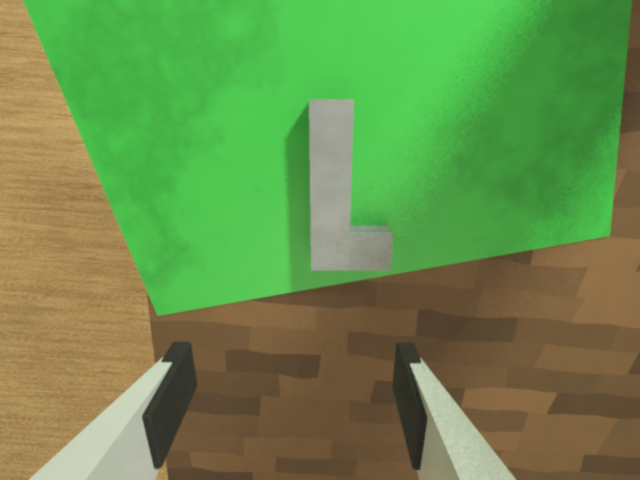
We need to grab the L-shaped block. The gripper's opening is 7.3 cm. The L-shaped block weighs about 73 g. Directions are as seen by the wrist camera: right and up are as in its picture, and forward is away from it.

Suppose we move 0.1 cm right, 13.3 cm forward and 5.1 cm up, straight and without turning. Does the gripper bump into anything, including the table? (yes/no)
yes

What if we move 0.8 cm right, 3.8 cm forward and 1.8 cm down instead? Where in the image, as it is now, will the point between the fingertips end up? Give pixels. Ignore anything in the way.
(316, 374)

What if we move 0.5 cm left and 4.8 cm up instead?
(279, 233)

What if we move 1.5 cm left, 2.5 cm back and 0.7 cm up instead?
(237, 369)
